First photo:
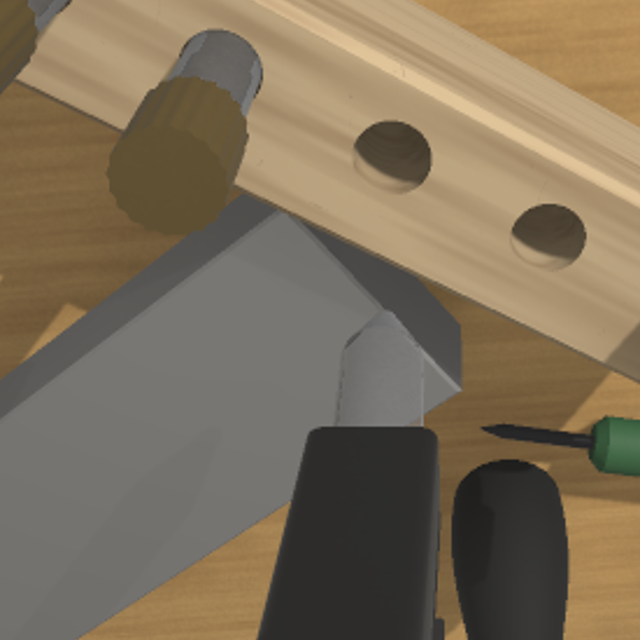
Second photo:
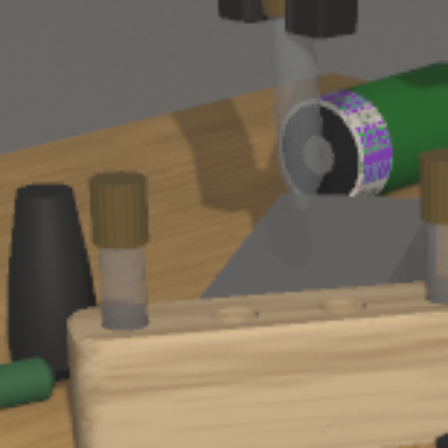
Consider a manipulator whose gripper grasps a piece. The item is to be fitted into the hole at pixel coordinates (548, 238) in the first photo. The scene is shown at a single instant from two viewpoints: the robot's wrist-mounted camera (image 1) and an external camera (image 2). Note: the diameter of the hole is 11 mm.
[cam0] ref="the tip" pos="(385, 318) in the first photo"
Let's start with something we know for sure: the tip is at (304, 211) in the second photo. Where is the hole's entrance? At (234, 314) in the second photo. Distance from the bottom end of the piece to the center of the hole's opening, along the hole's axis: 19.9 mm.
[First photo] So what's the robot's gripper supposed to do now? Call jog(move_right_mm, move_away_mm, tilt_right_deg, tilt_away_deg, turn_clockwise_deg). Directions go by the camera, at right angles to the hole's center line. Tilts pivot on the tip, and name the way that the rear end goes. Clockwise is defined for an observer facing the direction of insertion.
jog(22.4, -0.2, 0, -3, 0)
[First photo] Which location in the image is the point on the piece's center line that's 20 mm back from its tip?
(379, 417)
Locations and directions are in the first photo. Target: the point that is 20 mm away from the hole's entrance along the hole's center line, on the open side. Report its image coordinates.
(559, 311)
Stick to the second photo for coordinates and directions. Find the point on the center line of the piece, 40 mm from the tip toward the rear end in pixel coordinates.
(293, 38)
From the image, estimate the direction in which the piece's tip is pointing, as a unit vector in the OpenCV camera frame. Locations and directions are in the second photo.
[0.04, 0.92, 0.38]
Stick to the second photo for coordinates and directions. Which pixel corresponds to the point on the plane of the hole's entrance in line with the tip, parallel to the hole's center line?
(306, 293)
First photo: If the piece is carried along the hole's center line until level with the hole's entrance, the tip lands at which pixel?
(391, 244)
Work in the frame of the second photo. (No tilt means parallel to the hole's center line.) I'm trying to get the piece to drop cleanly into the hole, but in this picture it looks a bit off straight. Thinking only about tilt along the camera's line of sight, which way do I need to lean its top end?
Toward the camera
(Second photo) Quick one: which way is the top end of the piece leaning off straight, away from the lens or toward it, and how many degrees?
Away from the lens, 2°
